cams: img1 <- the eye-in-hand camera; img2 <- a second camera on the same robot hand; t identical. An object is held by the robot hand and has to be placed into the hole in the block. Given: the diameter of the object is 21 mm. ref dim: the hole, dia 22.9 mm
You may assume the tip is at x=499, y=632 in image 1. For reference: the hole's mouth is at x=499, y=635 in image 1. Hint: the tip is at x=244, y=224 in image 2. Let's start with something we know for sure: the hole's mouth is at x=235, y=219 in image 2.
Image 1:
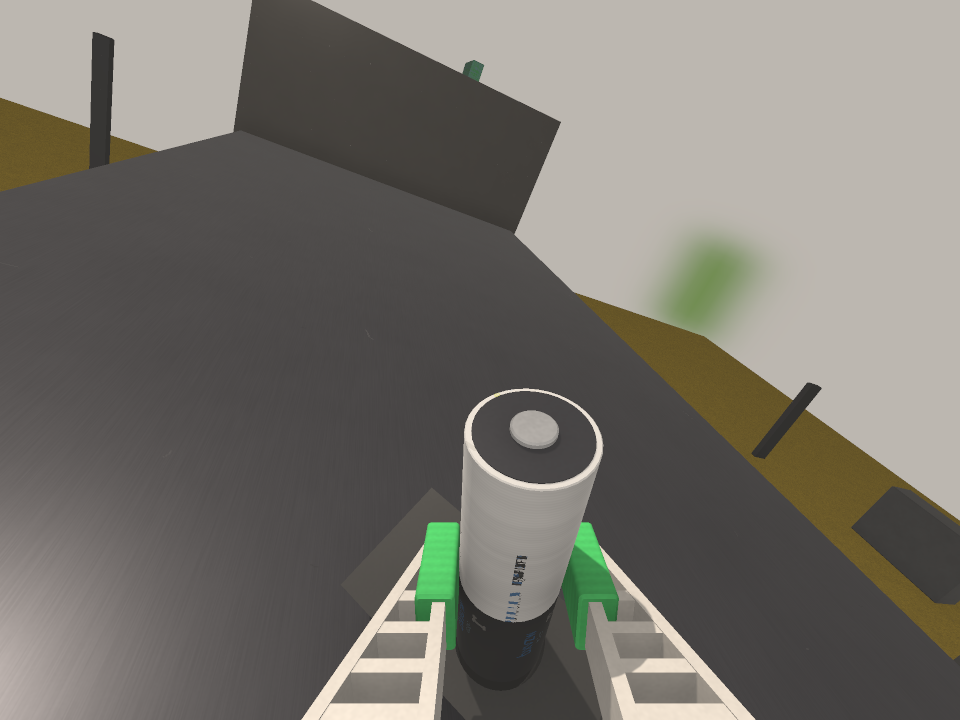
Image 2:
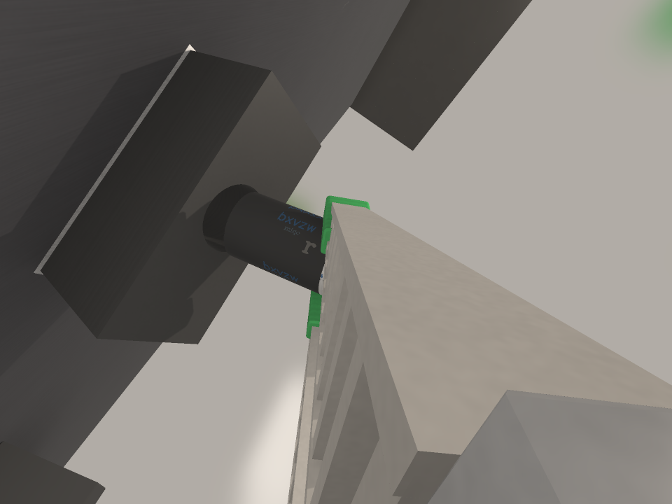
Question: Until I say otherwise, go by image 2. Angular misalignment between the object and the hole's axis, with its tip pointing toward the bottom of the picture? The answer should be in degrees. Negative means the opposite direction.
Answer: +8
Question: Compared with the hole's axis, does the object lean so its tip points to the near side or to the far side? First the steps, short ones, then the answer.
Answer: Tip at x=244, y=224
20 mm back along its center line: x=302, y=247
If it were straight, that would be at x=291, y=252
The difference has a component of 9.2 px to the far side
At about 1.9 px/mm, that's 9.2 / 1.9 = 4.8 mm
Its back end leans asin(4.8 / 20) = 14° that way, so its tip points to the near side
Final answer: Near side
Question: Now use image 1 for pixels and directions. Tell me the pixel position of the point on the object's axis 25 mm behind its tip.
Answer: x=508, y=581
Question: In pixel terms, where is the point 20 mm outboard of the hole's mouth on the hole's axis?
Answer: x=502, y=624
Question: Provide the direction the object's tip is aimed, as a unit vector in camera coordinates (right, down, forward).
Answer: [-0.05, 0.79, 0.61]
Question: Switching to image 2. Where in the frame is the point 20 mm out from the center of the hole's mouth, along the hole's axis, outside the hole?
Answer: x=280, y=245
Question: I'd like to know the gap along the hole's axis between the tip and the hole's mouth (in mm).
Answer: 4.5 mm
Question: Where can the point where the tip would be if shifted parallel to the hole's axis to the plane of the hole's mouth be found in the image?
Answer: x=235, y=218
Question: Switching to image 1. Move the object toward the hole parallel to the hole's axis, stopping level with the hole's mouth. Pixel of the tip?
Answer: x=498, y=635
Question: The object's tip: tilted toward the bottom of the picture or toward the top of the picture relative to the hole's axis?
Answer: Down
